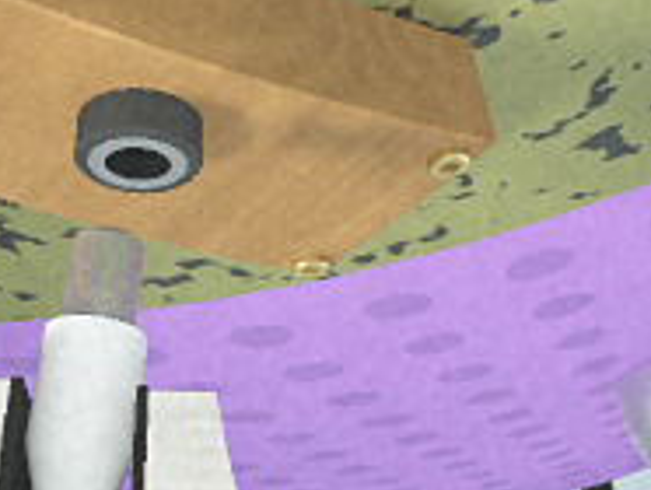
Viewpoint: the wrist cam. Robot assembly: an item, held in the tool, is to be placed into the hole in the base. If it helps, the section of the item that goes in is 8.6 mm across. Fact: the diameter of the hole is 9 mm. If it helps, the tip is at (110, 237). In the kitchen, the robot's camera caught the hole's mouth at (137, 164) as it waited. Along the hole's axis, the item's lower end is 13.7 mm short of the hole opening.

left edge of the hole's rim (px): (104, 161)
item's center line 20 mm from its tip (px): (89, 380)
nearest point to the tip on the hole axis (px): (132, 251)
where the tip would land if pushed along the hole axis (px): (117, 149)
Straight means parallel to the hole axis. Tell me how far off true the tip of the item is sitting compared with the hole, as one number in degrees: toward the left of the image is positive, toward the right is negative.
-3°
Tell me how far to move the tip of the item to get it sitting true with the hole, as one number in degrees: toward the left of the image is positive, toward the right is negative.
3°
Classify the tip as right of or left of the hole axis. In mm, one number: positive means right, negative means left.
-2.8
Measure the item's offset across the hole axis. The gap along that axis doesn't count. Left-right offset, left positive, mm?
2.8 mm
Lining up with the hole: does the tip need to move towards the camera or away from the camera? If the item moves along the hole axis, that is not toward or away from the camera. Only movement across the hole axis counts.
away
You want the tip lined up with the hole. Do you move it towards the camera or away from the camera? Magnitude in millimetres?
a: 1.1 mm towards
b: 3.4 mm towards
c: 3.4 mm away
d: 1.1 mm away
c
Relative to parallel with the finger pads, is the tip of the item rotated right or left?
right
